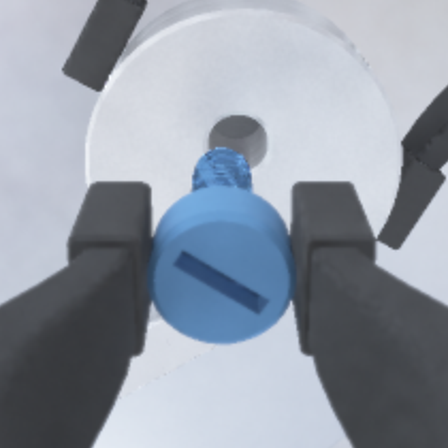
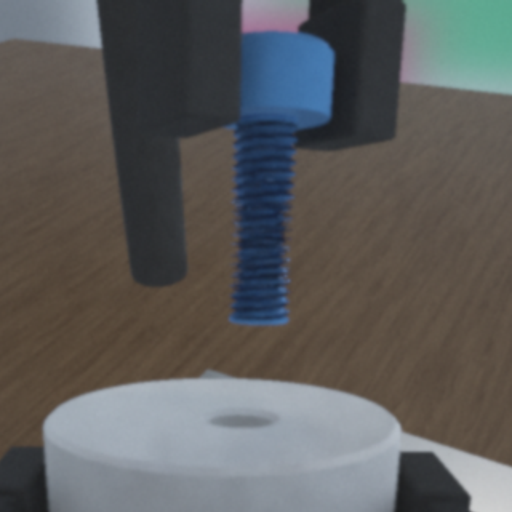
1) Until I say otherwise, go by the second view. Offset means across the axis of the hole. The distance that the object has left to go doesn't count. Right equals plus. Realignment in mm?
-3 mm
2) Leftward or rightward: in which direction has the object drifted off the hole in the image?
Rightward
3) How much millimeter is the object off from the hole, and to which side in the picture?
3 mm to the right
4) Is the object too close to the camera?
No.
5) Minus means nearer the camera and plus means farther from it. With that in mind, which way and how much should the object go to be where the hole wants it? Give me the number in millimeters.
-1 mm
